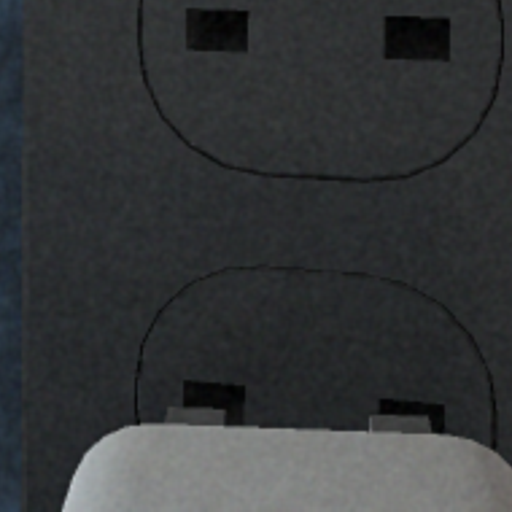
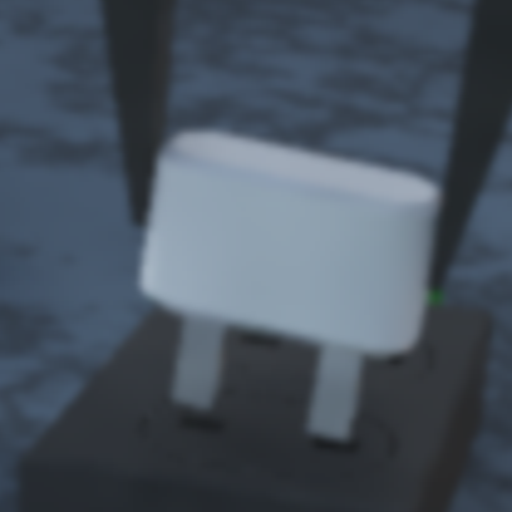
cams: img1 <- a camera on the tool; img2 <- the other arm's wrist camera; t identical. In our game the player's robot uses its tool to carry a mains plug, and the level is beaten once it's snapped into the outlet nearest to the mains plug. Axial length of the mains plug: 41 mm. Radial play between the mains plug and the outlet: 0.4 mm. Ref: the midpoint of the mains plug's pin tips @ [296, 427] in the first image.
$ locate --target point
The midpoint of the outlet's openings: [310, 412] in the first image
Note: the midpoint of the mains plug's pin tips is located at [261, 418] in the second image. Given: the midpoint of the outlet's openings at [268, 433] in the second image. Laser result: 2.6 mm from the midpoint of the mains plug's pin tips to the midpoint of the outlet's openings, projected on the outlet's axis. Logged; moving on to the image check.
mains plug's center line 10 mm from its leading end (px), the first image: [297, 476]
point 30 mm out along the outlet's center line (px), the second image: [282, 252]
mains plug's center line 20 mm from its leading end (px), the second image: [281, 300]
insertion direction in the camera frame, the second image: [-0.08, 0.91, 0.41]
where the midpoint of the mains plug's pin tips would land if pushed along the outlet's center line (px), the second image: [260, 433]
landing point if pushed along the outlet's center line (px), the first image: [299, 416]
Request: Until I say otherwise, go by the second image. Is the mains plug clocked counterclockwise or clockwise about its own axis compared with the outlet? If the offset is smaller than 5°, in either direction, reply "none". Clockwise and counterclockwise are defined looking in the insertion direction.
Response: none
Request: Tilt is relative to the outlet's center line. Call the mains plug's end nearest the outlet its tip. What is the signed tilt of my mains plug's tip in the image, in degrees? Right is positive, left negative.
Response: -5°
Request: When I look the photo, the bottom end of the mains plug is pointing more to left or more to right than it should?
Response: left
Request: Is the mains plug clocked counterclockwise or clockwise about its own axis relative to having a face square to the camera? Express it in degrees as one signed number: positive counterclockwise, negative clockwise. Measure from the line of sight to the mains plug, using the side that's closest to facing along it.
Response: -8
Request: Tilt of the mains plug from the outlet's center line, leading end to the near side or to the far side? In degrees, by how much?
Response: far side, 1°
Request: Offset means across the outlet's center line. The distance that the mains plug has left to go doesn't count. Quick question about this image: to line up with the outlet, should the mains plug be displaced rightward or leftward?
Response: It should be displaced rightward.
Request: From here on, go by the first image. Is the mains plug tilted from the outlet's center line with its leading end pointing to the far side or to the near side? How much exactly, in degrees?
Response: far side, 1°
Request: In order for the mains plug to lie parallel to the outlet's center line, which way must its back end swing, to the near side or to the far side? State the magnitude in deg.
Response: far side, 1°
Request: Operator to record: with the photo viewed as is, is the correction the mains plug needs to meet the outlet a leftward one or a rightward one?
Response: Rightward
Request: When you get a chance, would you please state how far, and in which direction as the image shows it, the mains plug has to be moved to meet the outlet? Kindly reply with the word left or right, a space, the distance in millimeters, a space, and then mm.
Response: right 1.2 mm
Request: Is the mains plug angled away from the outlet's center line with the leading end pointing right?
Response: no
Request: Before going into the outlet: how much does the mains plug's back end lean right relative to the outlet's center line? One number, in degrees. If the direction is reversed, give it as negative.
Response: +5
